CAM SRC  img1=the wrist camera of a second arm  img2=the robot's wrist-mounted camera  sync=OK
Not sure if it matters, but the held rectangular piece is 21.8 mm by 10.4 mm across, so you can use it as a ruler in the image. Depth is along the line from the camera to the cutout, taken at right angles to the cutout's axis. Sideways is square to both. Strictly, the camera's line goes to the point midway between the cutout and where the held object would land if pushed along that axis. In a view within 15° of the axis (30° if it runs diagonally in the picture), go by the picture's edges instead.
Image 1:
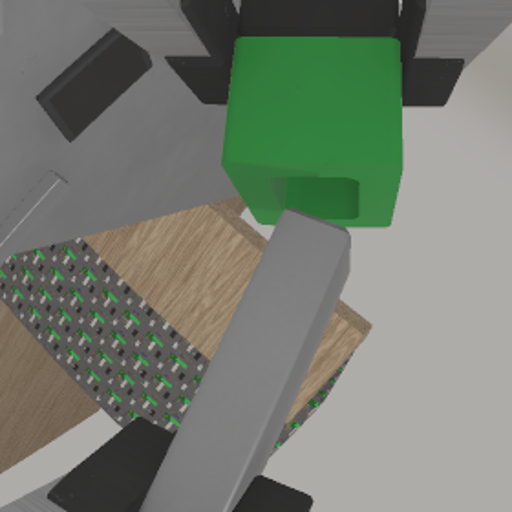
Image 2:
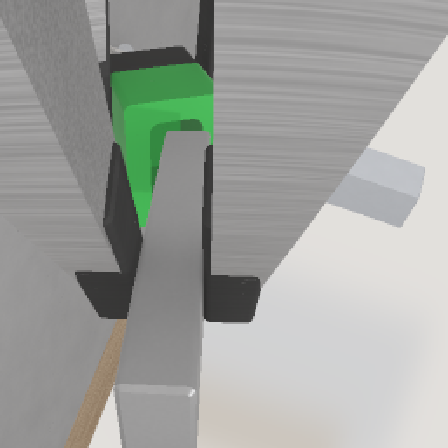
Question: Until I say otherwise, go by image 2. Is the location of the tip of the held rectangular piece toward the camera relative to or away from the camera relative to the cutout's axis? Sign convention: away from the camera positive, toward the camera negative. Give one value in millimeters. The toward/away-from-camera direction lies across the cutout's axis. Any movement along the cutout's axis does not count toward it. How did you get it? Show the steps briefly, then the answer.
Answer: Image 2: leading end at (188, 170), cutout at (176, 163)
Image 1: leading end at (321, 240), cutout at (318, 200)
Let g be the gap along the axis, d the offset away from image 2's camera, and s the offset to the right in image 2
s ≈ 1.7 mm
In image 2 it looks 2.8 mm out along the axis: 0.59 g + 0.81 d - 0.01 s = 2.8
In image 1 it looks 6.3 mm out along the axis: 0.96 g + 0.24 d - 0.13 s = 6.3
Solving: g = 7.2 mm, d = -1.8 mm
Answer: -1.8
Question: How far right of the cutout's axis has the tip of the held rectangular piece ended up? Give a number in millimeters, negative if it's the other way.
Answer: 1.7
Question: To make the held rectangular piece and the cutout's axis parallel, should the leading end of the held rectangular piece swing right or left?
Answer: left
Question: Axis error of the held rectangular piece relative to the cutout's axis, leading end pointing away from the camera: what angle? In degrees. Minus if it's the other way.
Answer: 15
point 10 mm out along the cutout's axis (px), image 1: (316, 260)
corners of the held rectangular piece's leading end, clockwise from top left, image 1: (289, 206), (348, 229), (347, 268), (299, 249)
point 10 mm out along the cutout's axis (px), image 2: (188, 185)
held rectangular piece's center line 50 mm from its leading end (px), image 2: (172, 307)
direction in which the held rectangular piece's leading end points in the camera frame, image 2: [0.06, -0.64, 0.76]
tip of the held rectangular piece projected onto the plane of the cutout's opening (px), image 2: (179, 155)
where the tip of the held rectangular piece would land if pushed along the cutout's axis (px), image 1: (322, 196)
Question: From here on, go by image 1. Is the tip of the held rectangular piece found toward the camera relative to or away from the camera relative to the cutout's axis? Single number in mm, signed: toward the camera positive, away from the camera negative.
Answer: 2.4
